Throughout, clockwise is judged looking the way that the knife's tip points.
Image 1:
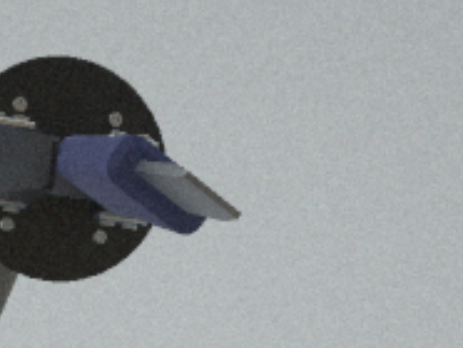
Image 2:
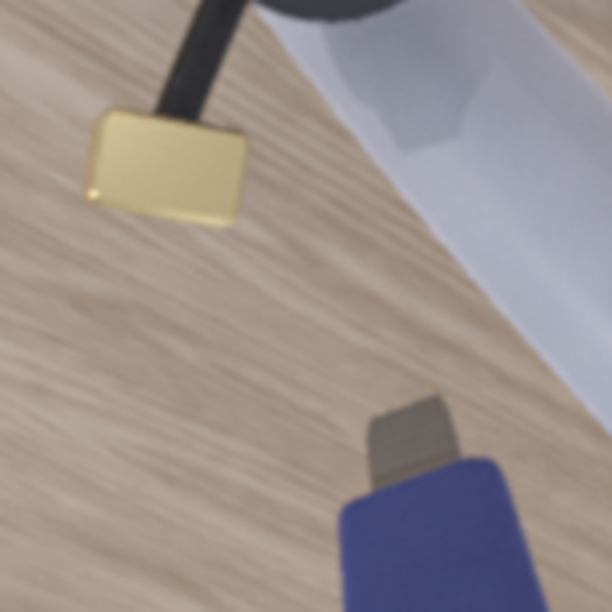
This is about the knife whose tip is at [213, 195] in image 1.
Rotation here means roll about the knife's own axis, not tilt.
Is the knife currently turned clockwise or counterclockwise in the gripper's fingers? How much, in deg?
28 degrees counterclockwise
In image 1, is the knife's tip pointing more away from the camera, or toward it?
toward
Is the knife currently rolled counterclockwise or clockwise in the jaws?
counterclockwise
